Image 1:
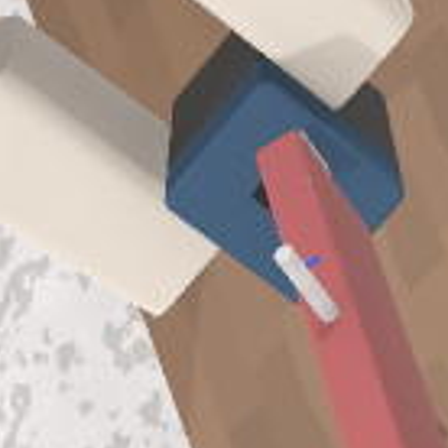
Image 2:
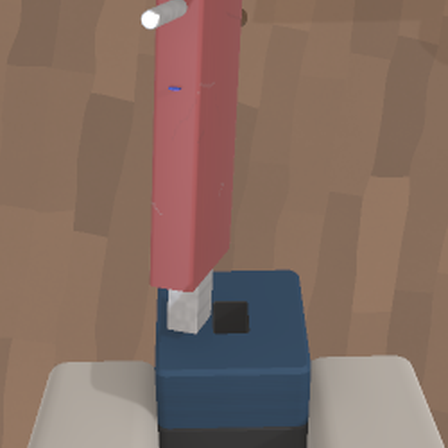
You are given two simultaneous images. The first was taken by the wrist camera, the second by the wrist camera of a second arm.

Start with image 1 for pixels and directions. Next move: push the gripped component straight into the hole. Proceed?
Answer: Not yet. Swing the gripped component's tail end 7° left and 12° to the near side, pivoting on its tip. Turn it 18° counterclockwise, as seen from its tail end. Shift the gripped component 1.4 mm left and 3.6 mm to the far side. Then slide it straight in.
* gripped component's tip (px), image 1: (300, 156)
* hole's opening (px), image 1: (285, 199)
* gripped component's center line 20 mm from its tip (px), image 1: (350, 305)
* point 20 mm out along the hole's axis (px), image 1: (291, 302)
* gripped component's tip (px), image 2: (189, 322)
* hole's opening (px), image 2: (230, 317)
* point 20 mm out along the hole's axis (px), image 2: (229, 111)
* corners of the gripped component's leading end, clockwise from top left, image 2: (182, 310), (211, 315), (196, 334), (166, 329)
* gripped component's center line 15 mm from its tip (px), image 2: (195, 153)
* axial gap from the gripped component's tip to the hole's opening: 0.6 mm
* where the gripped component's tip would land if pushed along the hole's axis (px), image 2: (189, 328)
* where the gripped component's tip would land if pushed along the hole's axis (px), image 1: (300, 153)
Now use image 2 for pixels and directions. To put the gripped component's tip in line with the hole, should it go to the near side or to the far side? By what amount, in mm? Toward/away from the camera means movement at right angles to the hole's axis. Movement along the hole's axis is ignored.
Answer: far side, 1.5 mm
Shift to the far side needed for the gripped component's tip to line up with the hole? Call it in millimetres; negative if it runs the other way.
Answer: 1.5
